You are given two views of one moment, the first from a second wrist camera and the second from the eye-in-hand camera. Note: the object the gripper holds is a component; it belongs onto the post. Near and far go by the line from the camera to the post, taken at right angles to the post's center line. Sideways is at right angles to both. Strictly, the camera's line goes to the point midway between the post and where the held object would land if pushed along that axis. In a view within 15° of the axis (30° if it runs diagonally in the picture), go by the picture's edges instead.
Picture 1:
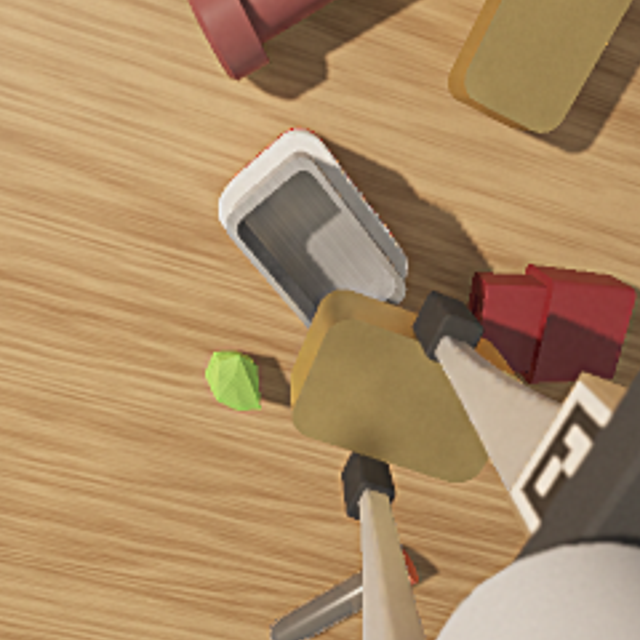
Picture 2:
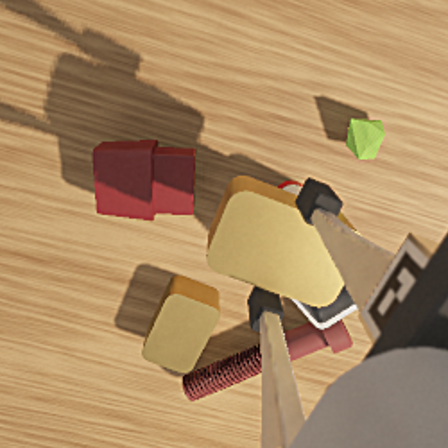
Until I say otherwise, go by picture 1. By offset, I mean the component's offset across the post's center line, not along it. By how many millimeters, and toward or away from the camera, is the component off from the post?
29.7 mm away from the camera.
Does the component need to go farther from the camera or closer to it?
Closer to the camera, by 29.7 mm.
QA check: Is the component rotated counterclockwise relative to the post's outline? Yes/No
Yes
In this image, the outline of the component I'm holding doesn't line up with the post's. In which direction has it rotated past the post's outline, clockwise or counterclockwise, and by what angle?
Counterclockwise, 30.0°.
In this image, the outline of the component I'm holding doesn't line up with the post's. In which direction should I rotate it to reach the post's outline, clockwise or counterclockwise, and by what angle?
Clockwise, 30.0°.
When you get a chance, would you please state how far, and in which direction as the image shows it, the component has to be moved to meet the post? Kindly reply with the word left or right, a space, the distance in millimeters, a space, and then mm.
left 10.1 mm
